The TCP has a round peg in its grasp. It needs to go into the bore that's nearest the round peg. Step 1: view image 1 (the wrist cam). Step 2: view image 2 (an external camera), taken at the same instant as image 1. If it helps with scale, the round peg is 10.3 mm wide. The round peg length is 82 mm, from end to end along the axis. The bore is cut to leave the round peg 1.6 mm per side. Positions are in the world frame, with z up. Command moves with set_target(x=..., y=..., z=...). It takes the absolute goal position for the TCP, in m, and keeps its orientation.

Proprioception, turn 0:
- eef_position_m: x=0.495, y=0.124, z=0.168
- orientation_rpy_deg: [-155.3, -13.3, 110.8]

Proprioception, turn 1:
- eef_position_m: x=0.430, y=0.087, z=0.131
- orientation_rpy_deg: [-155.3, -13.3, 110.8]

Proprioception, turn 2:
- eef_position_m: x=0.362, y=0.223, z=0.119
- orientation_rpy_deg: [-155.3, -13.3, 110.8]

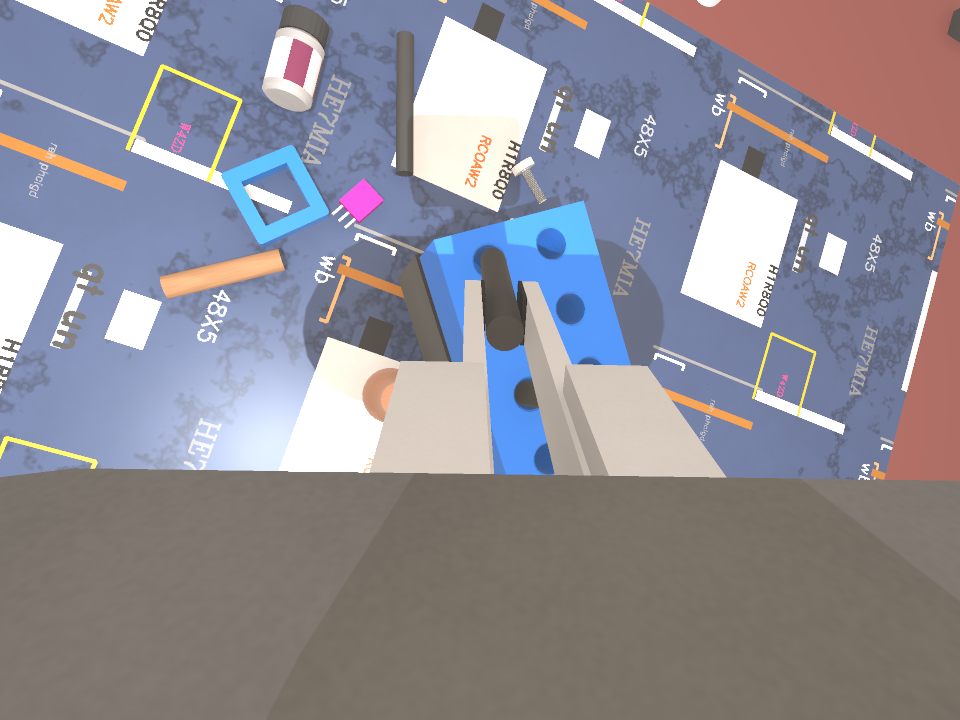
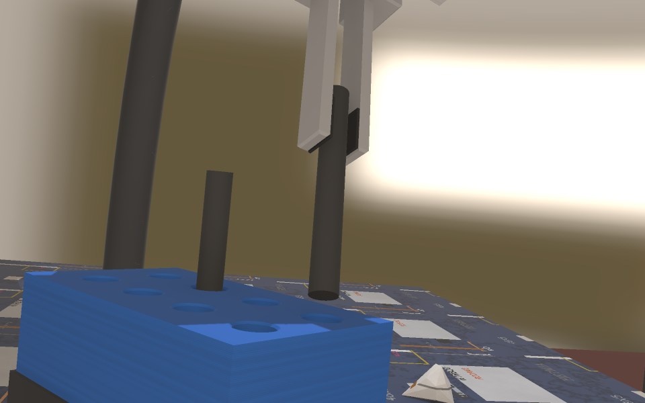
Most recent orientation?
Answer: [-155.3, -13.3, 110.8]

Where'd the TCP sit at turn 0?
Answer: x=0.495, y=0.124, z=0.168
